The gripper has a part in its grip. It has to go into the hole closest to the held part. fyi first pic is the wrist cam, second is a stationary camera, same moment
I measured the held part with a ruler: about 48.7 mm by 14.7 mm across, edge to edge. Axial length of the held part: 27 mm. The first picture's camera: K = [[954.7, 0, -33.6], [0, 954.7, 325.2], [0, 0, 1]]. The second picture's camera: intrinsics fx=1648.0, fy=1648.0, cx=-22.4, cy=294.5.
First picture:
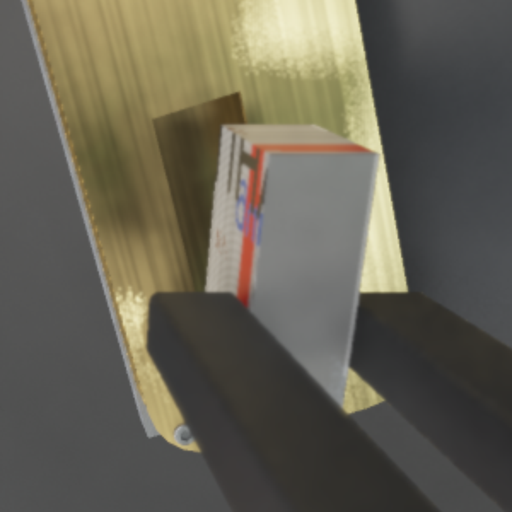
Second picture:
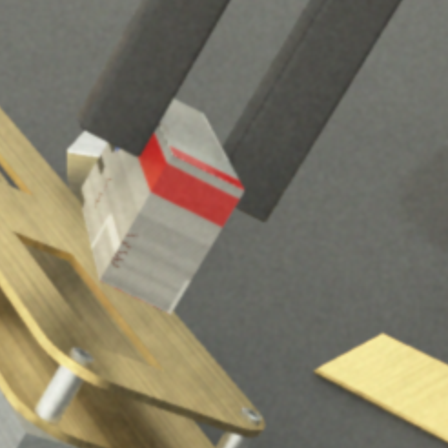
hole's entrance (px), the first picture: (228, 240)
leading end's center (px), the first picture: (251, 272)
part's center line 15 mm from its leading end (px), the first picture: (277, 301)
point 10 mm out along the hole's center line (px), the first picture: (243, 254)
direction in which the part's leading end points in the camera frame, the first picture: [0.01, -0.34, 0.94]
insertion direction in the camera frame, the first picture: [0.00, -0.31, 0.95]
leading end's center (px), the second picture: (121, 250)
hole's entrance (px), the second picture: (84, 297)
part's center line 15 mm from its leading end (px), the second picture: (159, 184)
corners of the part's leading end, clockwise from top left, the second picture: (78, 194), (140, 224), (170, 314), (99, 281)
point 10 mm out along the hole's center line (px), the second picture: (109, 254)
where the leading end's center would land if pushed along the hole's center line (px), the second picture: (89, 303)
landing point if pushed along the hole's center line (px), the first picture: (231, 254)

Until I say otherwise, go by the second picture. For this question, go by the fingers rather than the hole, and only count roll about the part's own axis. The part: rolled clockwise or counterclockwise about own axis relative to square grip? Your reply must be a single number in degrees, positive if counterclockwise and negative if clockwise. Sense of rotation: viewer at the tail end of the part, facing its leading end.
0

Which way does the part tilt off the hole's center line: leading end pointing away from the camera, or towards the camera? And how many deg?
2° away

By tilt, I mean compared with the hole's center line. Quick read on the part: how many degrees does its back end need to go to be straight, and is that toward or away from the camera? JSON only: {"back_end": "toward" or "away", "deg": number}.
{"back_end": "away", "deg": 2}

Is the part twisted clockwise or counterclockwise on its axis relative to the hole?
clockwise
